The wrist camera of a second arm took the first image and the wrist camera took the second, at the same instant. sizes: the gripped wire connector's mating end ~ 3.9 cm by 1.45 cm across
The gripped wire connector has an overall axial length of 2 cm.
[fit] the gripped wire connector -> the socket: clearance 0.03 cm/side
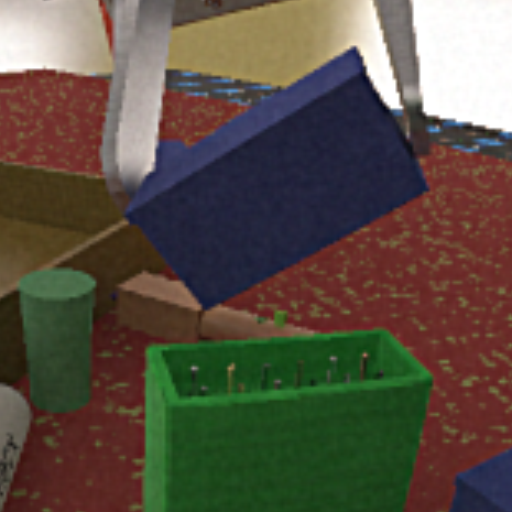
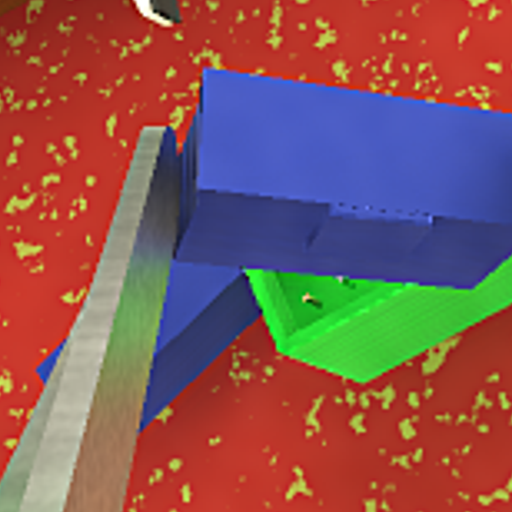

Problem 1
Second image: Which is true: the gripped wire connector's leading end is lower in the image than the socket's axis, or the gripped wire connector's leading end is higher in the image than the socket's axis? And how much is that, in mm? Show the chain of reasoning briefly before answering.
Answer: Leading end at x=326, y=224, socket at x=380, y=229
Gap along the axis ≈ 20.8 mm
Pushed straight in, it lands at x=373, y=260
Its miss has a component of 29.7 px toward the bottom of the picture
Scale that way ≈ 6.6 px/mm
Offset = 29.7 / 6.6 = 4.5 mm
=> 4.5 mm lower
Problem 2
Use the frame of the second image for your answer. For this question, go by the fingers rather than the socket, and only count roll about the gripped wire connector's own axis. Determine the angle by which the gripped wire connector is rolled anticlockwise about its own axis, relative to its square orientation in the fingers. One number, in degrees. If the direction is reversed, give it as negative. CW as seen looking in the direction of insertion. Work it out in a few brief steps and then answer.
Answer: Across its leading end, its midline runs from x=175, y=207 to x=465, y=239
Square in the fingers, that would run from x=175, y=203 to x=465, y=243
So it's rolled about 1° anticlockwise
=> +1
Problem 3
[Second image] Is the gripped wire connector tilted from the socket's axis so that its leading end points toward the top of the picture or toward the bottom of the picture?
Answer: Down
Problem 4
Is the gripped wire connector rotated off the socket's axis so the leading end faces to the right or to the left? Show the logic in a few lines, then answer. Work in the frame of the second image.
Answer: Leading end at x=326, y=224
20 mm back along its center line: x=379, y=150
If it were straight, that would be at x=266, y=178
The difference has a component of 100.7 px to the right
At about 8.51 px/mm, that's 100.7 / 8.51 = 11.8 mm
Its tail end leans asin(11.8 / 20) = 36° that way, so its leading end points to the left
=> Left
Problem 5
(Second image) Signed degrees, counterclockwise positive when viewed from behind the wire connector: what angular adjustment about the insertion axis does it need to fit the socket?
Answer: +23
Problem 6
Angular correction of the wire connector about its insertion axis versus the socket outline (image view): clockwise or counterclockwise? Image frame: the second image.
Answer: counterclockwise
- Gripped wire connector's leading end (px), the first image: x=313, y=232
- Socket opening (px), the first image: x=290, y=363
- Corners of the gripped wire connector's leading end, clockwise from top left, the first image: x=216, y=266, x=416, y=154, x=430, y=191, x=205, y=312
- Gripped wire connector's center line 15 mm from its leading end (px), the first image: x=260, y=156
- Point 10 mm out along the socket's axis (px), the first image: x=296, y=306
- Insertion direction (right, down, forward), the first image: [-0.05, 0.95, 0.30]
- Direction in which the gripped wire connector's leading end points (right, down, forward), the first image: [0.57, 0.77, 0.29]
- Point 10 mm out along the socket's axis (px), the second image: x=360, y=212
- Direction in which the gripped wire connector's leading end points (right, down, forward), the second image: [-0.30, 0.51, 0.81]
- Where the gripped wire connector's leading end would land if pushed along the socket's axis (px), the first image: x=300, y=351
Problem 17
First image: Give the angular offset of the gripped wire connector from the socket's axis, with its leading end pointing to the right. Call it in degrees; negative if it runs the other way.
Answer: +37
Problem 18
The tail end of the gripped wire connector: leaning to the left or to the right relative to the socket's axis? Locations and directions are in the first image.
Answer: Left
